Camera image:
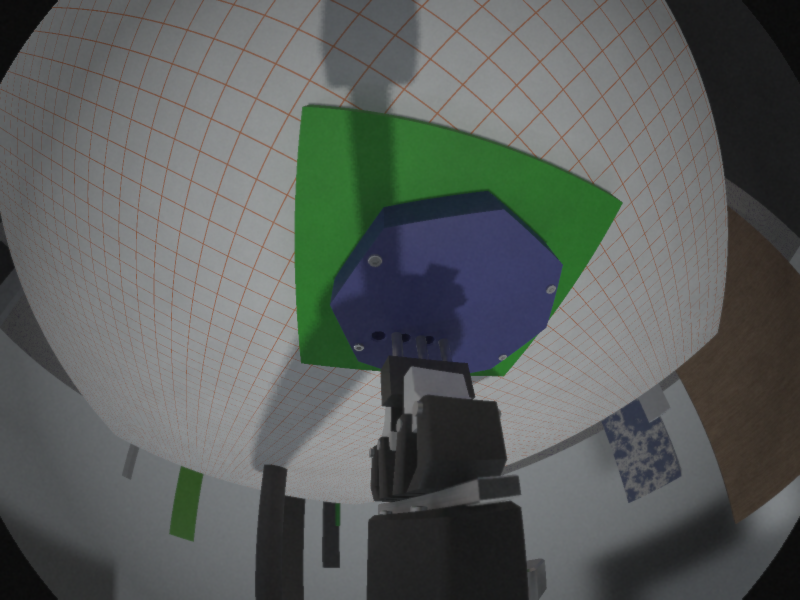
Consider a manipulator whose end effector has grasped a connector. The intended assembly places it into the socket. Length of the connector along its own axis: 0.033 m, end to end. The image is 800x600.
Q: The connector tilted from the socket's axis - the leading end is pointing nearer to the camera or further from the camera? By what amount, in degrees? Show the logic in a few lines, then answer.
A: Leading end at [420, 338]
10 mm back along its center line: [423, 356]
If it were straight, that would be at [423, 355]
The difference has a component of 0.9 px further from the camera
At about 1.27 px/mm, that's 0.9 / 1.27 = 0.7 mm
Its rear end leans asin(0.7 / 10) = 4° that way, so its leading end points nearer to the camera
Answer: nearer, 4 degrees
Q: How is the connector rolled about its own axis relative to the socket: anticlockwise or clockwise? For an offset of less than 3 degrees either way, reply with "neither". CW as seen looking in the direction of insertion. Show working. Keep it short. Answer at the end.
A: Across its leading end, its midline runs from [392, 334] to [447, 341]
Matched to the socket, that would run from [391, 336] to [448, 339]
So it's rolled about 6° clockwise
Answer: clockwise
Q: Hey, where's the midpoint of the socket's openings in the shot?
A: [403, 339]
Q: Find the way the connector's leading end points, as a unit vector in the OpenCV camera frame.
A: [-0.07, -0.73, 0.68]
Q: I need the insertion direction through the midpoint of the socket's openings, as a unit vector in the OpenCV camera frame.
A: [-0.06, -0.68, 0.73]
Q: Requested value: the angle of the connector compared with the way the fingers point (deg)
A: 5 degrees
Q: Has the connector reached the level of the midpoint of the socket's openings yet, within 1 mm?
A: yes
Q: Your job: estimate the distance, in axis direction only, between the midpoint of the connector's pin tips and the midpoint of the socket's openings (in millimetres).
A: 0.7 mm
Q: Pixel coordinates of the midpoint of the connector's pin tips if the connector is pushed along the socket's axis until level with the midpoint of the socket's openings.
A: [420, 336]
